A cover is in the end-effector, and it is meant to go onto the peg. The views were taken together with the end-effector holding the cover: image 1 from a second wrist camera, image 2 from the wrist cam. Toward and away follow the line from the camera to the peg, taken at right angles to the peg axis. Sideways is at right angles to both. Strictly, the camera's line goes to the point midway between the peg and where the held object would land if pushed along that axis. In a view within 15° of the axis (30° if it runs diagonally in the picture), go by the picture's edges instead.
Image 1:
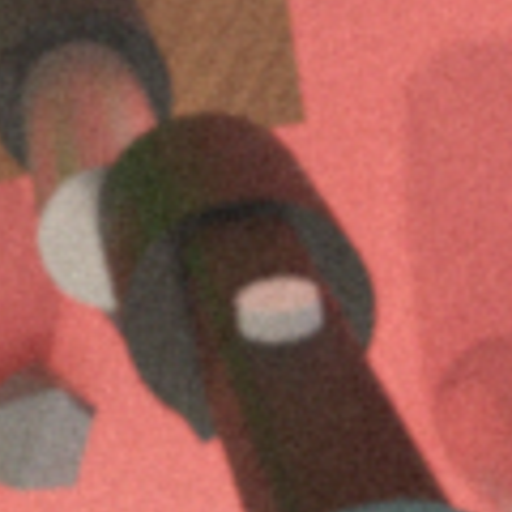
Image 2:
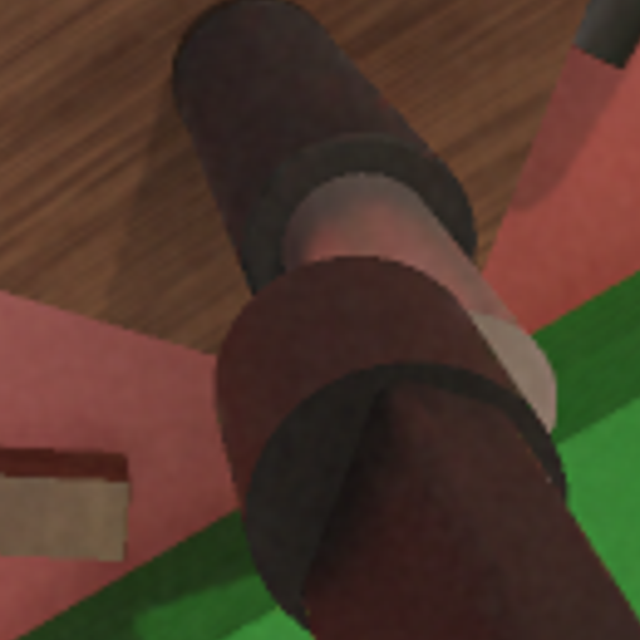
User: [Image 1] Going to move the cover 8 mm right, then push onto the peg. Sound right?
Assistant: No. That move goes the wrong way. Shift the cover 8 mm left. Then slide it straight on.
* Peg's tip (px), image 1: x=116, y=237
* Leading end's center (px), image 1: x=203, y=214
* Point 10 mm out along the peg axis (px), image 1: x=127, y=278
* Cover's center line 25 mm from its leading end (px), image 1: x=250, y=321
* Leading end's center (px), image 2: x=349, y=384
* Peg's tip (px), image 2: x=457, y=406
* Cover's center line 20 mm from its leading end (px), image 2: x=394, y=486
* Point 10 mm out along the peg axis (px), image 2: x=487, y=454
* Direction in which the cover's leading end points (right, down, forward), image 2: [0.04, -0.28, 0.96]
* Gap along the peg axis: 0 mm
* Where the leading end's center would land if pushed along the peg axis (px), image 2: x=348, y=383
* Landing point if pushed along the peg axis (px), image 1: x=203, y=213

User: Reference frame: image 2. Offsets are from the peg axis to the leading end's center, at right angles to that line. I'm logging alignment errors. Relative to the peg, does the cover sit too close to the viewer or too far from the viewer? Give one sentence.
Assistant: It sits too close to the viewer.

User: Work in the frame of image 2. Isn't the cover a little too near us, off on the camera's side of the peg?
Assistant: Yes
